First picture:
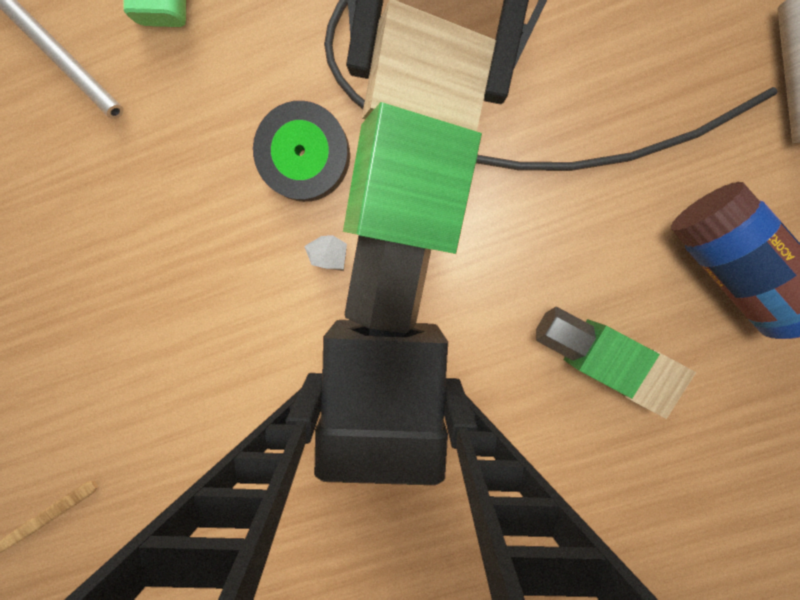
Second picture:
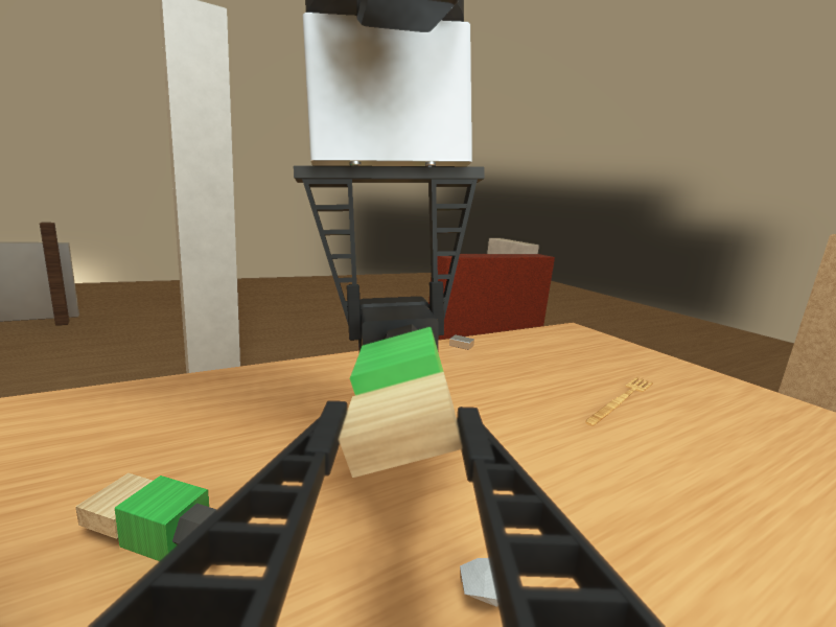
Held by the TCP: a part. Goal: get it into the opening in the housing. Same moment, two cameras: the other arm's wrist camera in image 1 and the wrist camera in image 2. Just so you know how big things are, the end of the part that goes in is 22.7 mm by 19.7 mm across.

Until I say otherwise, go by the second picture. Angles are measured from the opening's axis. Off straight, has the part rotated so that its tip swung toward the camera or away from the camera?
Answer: Away from the camera
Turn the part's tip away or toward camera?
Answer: toward
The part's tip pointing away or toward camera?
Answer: away
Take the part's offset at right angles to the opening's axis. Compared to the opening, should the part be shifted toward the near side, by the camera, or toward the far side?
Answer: Toward the far side, 2.9 mm.
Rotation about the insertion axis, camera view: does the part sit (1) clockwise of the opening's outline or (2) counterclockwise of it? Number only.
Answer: 2
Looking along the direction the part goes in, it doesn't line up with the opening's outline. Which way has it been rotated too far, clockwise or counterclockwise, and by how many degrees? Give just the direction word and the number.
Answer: counterclockwise 15
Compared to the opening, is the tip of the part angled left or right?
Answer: Right.
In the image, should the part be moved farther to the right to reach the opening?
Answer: No
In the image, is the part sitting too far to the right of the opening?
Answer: Yes
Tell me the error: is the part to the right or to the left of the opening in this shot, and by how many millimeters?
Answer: To the right, 2.9 millimeters
